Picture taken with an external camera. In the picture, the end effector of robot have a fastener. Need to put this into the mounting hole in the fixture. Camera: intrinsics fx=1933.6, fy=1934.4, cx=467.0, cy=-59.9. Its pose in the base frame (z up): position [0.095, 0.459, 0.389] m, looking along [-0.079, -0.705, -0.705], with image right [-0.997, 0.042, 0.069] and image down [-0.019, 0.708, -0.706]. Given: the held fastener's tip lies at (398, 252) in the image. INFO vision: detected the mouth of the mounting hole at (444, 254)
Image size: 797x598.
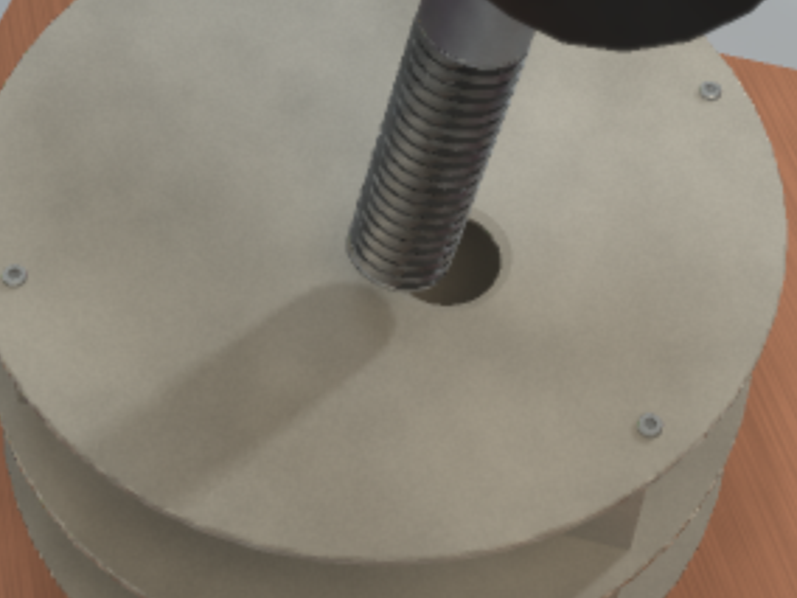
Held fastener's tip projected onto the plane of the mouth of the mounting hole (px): (395, 287)

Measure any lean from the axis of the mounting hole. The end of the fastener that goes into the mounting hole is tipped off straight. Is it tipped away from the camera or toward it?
toward

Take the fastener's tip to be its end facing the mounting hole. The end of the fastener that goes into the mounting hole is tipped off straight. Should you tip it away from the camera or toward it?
away

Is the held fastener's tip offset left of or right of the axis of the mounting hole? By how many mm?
Left, 8.7 mm

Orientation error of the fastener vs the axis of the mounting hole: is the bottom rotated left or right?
Left

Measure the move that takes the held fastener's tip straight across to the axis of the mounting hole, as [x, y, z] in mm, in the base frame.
[-9.5, -7.6, 0.0]

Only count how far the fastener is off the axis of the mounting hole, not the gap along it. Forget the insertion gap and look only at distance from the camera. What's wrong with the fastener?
Too close to the camera.

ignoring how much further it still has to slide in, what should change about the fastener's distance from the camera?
make it farther
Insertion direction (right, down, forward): [-0.07, 0.71, 0.71]

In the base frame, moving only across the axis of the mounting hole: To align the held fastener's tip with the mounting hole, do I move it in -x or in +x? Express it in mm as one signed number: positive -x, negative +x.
9.5
